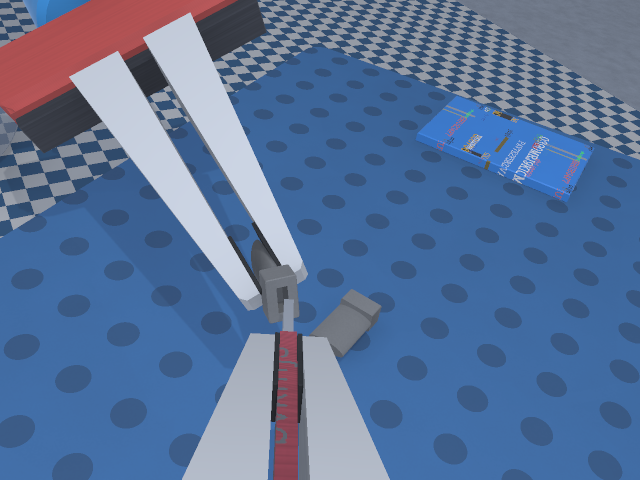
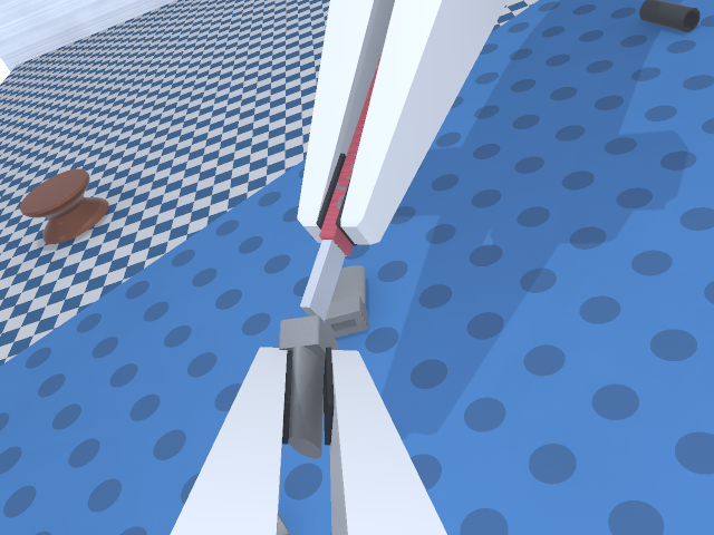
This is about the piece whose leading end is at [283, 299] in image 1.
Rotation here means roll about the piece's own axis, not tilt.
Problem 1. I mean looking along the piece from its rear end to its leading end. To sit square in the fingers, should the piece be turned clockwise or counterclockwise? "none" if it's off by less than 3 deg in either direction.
clockwise
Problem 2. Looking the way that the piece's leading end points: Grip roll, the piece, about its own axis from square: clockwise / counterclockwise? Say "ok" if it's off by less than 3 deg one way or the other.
counterclockwise
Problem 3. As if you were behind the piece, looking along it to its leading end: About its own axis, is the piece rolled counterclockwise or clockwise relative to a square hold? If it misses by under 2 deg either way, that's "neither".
counterclockwise
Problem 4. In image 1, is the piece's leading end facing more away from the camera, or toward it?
toward
